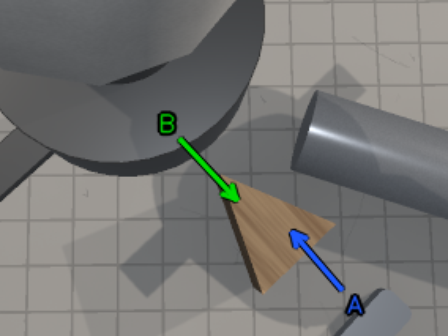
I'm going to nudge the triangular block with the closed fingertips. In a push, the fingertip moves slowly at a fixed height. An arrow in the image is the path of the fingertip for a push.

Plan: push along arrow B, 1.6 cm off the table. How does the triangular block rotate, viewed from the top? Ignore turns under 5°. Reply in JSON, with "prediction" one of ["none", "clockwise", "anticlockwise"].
{"prediction": "none"}
